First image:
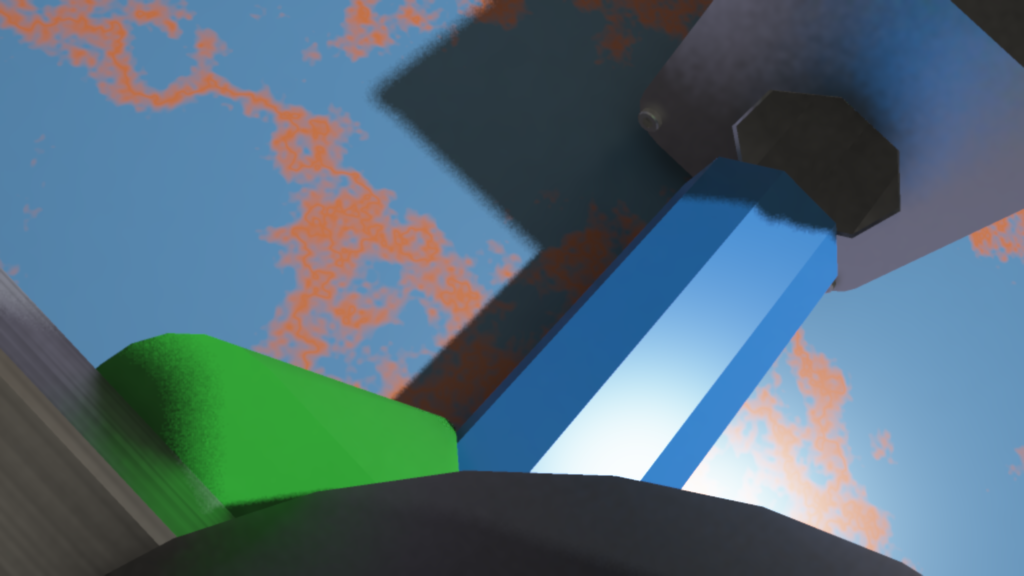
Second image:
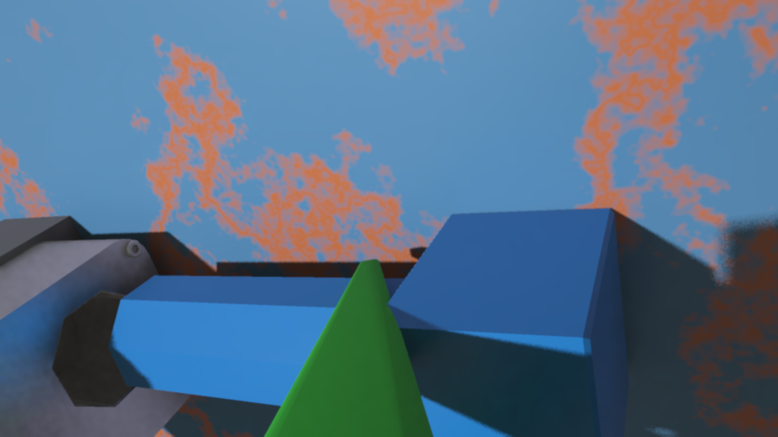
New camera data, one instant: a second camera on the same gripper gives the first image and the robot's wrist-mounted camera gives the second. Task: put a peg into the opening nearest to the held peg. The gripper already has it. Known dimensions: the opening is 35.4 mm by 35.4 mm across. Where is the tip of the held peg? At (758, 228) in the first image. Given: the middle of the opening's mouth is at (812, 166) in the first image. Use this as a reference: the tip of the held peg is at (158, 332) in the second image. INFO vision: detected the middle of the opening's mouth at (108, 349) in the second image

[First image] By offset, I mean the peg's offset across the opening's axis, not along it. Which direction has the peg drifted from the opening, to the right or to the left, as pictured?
It has drifted to the left.
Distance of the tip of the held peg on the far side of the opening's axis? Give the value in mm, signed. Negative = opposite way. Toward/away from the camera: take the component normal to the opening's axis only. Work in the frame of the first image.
8.6
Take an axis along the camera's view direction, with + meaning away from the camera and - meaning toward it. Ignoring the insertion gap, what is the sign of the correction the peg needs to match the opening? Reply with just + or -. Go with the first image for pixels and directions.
-
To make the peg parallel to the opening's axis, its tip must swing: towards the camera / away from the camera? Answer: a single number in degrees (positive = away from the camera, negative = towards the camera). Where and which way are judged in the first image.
0
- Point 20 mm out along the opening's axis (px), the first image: (765, 224)
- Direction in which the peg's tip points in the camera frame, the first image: [0.64, -0.65, 0.41]
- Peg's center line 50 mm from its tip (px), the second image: (281, 341)
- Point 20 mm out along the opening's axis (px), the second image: (151, 353)
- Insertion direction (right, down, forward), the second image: [-0.89, 0.03, 0.45]
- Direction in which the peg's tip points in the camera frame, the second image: [-0.89, 0.03, 0.45]
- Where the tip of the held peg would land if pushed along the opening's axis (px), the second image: (126, 330)
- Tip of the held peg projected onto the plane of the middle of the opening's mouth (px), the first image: (792, 186)
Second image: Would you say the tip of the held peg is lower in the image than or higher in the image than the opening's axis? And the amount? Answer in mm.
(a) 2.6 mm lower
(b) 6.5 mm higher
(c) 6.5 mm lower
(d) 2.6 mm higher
b
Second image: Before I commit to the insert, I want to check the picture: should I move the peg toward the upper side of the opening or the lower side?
Move it toward the lower side in the picture.
